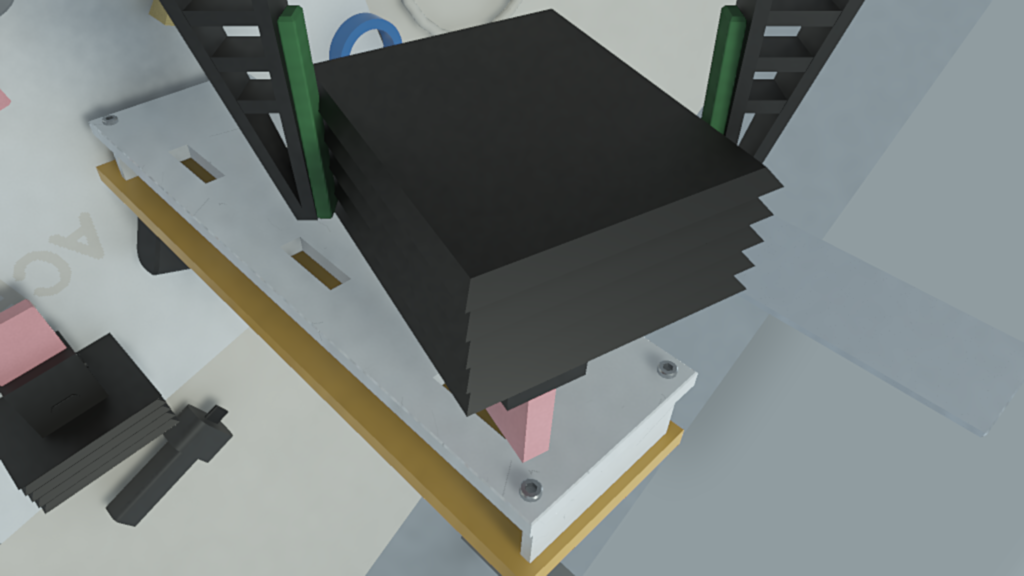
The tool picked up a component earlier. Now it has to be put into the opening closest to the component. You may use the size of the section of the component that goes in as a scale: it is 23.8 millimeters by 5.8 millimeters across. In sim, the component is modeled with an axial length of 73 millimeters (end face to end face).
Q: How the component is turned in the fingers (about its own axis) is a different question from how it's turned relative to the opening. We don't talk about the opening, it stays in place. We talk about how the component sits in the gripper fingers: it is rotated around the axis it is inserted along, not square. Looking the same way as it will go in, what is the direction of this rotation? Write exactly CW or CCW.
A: CCW
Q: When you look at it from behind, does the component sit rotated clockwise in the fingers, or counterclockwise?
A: counterclockwise
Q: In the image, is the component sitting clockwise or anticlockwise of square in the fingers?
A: anticlockwise
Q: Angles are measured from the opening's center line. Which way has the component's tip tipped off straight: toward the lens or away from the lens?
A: Away from the lens, by 2°.
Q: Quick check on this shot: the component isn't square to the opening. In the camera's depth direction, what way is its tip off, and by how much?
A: Away from the camera, 2°
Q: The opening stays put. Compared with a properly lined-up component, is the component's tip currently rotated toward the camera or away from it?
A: The tip is rotated 2° away from the camera.
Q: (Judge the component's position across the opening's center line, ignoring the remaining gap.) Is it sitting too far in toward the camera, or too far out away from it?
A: Too far in toward the camera
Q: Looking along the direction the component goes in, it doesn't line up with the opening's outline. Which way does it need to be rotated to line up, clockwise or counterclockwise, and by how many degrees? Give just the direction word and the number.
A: counterclockwise 15
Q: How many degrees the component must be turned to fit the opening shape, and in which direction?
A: 15° counterclockwise
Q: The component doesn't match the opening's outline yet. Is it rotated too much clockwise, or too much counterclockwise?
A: It's rotated too much clockwise.
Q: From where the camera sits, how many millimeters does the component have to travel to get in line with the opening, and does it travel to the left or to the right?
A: 6.2 mm, to the left
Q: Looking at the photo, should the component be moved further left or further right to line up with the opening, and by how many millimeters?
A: Further left, 6.2 mm
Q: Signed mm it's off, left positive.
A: -6.2 mm
